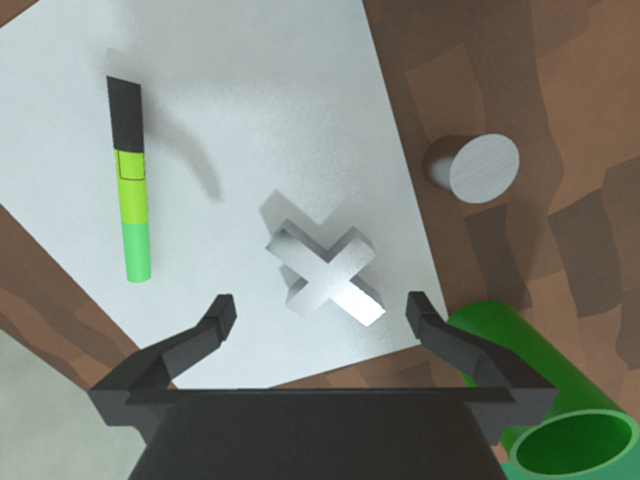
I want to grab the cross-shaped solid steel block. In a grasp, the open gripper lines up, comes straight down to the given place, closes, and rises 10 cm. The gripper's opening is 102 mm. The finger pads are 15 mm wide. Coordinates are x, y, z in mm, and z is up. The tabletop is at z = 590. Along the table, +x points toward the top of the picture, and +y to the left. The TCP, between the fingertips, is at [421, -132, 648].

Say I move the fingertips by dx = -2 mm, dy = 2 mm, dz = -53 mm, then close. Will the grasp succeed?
Yes.
